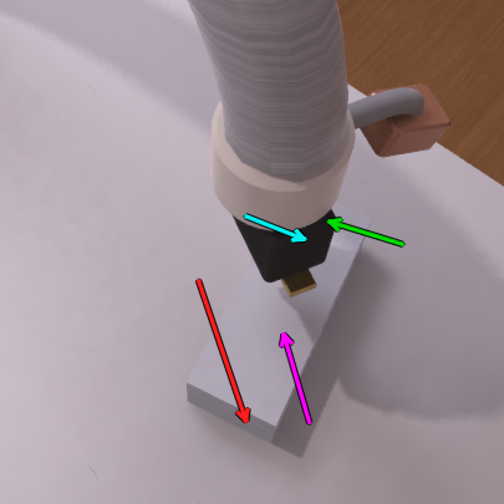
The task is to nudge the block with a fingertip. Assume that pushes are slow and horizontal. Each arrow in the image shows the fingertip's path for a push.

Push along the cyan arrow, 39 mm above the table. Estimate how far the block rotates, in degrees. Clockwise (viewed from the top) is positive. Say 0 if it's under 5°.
18
